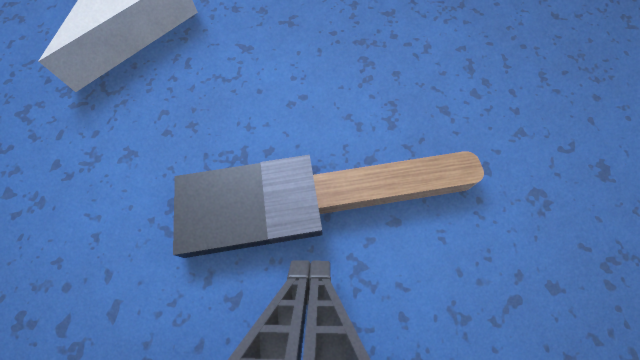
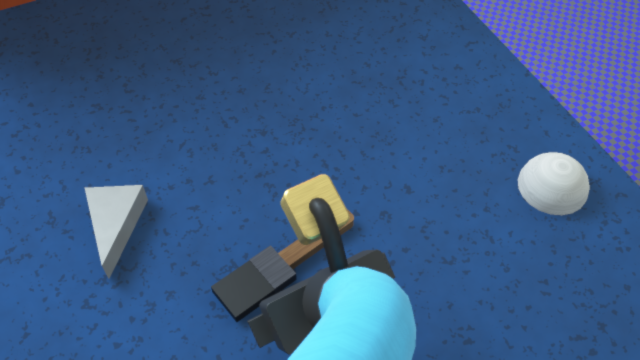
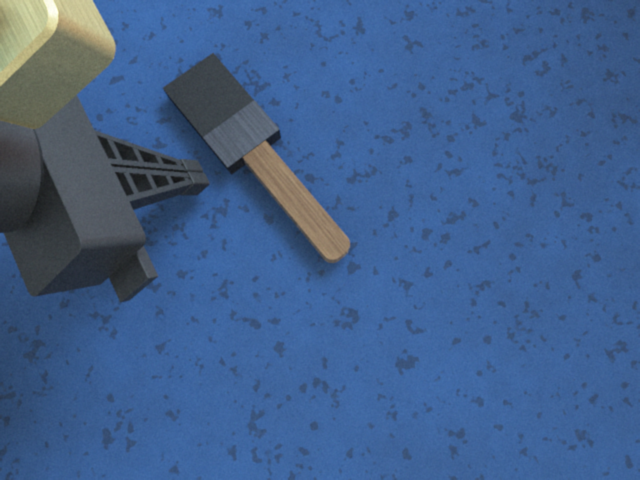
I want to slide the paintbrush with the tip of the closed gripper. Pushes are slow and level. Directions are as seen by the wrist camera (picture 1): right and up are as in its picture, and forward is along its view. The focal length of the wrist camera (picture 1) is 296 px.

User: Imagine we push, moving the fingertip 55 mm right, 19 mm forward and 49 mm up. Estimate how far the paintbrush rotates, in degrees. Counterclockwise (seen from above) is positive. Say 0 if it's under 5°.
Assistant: 13

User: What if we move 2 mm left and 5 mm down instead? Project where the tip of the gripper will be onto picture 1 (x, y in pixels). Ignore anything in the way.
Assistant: [306, 285]

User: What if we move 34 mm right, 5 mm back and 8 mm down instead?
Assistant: [385, 295]
